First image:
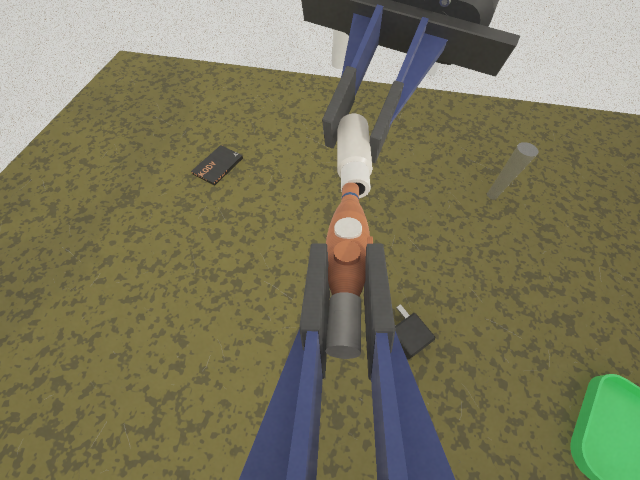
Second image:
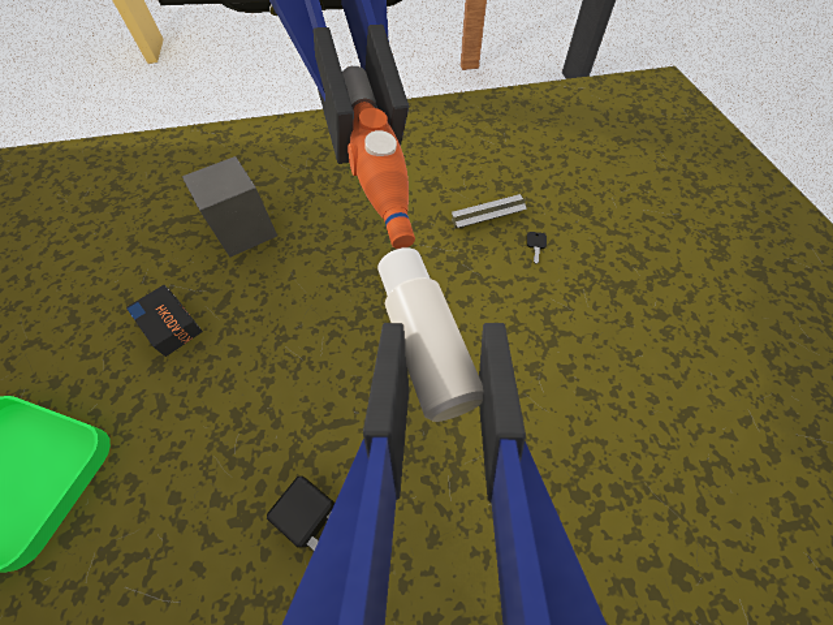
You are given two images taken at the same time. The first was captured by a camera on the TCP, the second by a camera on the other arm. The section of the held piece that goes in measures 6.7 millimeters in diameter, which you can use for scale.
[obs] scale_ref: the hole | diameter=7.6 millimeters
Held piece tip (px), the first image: (350, 188)
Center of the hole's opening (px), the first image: (355, 189)
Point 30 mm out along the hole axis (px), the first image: (358, 249)
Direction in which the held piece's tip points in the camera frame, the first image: [0.09, -0.77, 0.64]
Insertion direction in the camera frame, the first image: [0.03, -0.82, 0.57]
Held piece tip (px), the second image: (403, 242)
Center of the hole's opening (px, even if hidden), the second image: (398, 261)
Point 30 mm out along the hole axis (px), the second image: (368, 185)
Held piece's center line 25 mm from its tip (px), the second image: (382, 172)
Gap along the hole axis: 3 mm
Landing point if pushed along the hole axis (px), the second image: (407, 251)
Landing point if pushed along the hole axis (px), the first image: (350, 182)
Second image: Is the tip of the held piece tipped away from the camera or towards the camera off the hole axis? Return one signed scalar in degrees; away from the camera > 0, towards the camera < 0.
4
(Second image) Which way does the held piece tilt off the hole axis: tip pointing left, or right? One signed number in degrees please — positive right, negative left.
-5
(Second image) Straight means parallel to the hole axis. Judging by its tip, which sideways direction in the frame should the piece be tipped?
Right
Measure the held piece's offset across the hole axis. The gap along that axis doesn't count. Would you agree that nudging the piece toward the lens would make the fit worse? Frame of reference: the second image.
Yes
